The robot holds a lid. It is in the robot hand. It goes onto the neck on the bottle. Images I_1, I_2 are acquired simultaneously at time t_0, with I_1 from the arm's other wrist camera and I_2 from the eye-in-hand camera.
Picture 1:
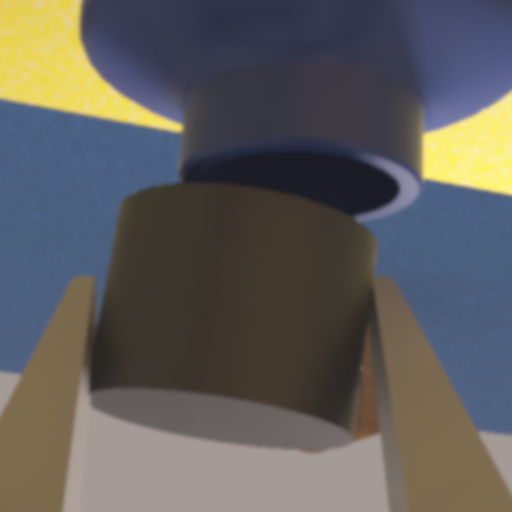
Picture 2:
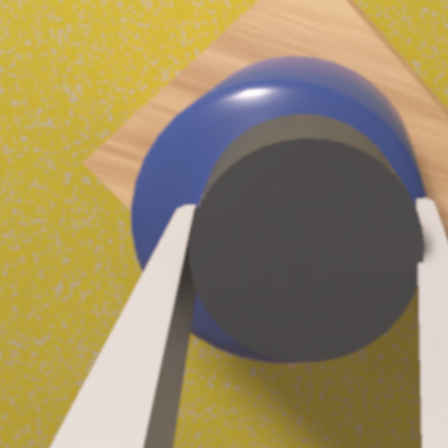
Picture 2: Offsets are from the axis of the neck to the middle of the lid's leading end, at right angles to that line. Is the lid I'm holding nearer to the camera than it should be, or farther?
It's nearer than it should be.
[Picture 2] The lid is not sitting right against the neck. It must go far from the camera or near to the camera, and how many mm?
Far from the camera, by 10.6 mm.
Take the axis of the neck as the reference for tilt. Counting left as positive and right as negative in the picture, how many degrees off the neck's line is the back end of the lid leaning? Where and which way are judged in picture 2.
-5°
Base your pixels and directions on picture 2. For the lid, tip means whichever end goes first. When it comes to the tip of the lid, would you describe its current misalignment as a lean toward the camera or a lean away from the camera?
Away
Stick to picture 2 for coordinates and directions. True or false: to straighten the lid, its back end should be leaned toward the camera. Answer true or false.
false
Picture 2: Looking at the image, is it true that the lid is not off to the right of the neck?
No
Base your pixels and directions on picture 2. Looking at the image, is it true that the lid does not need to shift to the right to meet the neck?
Yes
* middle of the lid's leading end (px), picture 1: (248, 229)
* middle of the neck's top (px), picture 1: (299, 188)
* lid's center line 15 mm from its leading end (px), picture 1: (232, 332)
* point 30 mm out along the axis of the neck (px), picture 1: (290, 408)
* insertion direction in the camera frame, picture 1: [0.06, -0.96, 0.28]
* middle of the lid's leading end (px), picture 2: (303, 212)
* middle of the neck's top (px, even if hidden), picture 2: (272, 254)
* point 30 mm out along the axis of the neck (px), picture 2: (254, 309)
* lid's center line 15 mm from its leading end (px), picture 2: (306, 233)
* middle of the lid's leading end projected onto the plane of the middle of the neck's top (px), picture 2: (304, 207)
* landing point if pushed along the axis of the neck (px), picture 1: (249, 207)
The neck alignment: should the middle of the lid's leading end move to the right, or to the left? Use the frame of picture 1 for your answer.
right
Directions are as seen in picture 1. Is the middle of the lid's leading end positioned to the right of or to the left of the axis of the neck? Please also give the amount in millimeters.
6.8 mm left
